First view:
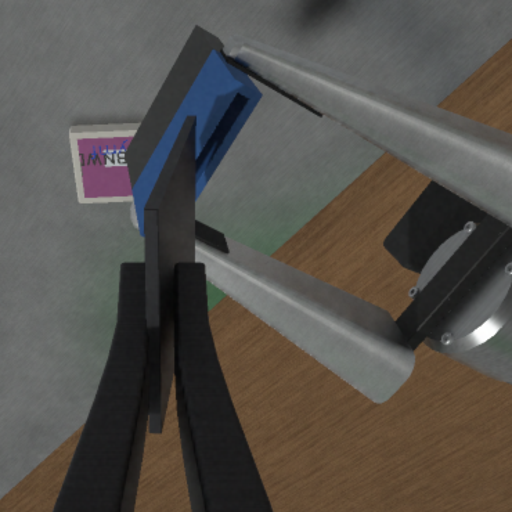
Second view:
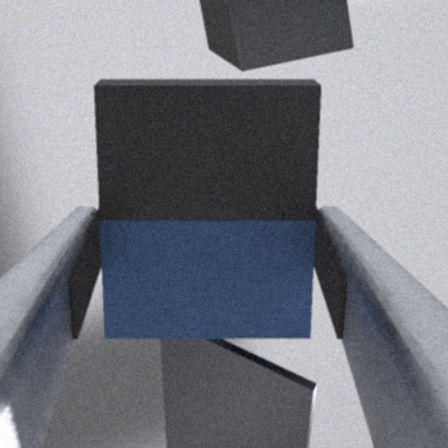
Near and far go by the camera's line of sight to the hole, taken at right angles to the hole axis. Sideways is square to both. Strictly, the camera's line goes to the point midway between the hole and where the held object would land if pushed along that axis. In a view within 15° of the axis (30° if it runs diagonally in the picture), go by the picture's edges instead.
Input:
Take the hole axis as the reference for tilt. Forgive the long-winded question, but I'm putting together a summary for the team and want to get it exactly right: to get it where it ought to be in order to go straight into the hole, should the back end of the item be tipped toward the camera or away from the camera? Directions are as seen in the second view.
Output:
Toward

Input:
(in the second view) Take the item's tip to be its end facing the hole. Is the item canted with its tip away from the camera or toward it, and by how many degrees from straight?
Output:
Tip toward the camera, 16°

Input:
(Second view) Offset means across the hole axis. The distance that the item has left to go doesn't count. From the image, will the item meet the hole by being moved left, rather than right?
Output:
Yes

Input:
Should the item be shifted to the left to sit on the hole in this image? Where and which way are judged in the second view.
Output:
Yes

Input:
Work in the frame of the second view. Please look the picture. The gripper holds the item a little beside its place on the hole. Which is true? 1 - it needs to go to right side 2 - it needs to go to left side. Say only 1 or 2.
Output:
2
